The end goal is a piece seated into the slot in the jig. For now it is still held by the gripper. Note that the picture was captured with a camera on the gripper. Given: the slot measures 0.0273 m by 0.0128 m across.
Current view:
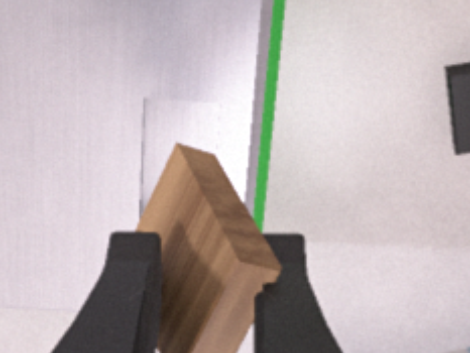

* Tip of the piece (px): x=167, y=204
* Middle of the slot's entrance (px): x=178, y=173
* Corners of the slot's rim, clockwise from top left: x=143, y=97, x=220, y=103, x=210, y=242, x=138, y=237
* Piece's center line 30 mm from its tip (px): x=219, y=315
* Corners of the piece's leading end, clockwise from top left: x=175, y=140, x=214, y=152, x=160, y=265, x=121, y=255
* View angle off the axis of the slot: 29°
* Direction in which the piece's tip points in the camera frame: [-0.30, -0.51, 0.80]
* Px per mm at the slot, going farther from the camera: 5.1
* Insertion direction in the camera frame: [-0.01, -0.52, 0.86]
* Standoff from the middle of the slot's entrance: 18 mm
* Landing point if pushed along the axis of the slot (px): x=174, y=151
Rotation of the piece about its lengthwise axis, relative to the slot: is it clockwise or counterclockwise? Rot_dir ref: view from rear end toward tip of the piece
Clockwise
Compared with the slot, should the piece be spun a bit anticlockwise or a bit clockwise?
anticlockwise
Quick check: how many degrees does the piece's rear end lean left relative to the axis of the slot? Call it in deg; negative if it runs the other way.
-17
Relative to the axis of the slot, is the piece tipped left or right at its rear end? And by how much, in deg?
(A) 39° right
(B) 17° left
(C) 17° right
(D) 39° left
C
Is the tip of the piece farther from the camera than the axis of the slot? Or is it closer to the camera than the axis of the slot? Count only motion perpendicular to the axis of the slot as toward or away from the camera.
Closer
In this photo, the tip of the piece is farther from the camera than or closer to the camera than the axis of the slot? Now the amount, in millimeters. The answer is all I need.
Closer, 4 mm
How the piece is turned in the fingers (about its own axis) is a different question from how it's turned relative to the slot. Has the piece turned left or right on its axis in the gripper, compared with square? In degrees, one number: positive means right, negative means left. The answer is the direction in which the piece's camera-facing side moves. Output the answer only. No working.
26
